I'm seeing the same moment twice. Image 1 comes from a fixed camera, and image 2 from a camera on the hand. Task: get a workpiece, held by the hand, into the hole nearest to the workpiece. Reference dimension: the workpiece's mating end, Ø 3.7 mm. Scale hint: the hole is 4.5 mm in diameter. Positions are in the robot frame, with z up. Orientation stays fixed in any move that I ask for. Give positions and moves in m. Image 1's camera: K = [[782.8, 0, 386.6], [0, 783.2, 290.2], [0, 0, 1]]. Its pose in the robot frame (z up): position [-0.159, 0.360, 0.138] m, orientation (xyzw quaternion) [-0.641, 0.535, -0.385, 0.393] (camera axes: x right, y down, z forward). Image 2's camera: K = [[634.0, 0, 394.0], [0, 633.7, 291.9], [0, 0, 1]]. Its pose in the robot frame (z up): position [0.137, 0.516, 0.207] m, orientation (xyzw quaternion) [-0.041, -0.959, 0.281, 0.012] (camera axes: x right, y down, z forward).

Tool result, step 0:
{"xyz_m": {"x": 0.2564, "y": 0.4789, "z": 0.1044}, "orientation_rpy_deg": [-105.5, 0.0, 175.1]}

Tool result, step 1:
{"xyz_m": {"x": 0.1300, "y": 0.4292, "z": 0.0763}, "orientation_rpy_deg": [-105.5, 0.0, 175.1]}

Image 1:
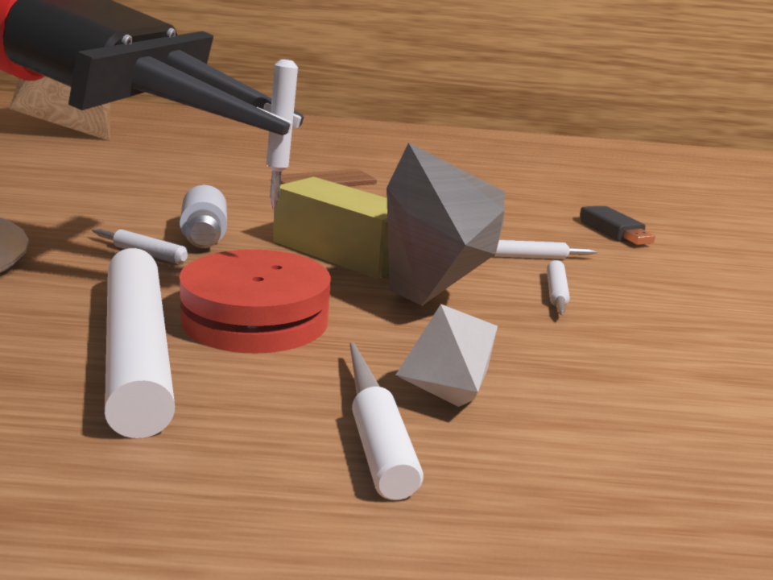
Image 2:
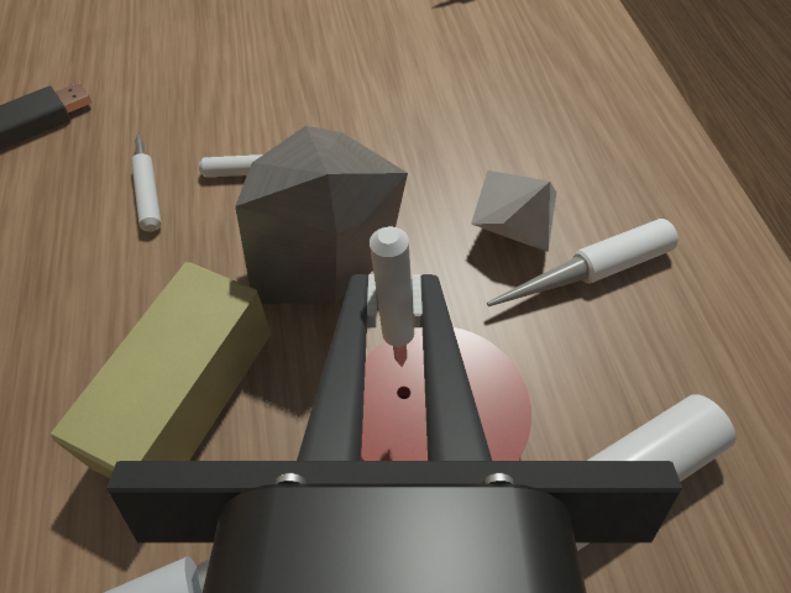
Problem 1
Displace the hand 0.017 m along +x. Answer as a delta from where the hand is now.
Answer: {"x": 0.0170, "y": 0.0000, "z": 0.0000}
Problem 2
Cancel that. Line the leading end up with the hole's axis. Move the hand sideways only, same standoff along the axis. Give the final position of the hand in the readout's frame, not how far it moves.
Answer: {"x": 0.1289, "y": 0.4271, "z": 0.0763}
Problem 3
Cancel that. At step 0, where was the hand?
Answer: {"x": 0.2564, "y": 0.4789, "z": 0.1044}
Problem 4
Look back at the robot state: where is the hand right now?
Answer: {"x": 0.1300, "y": 0.4292, "z": 0.0763}
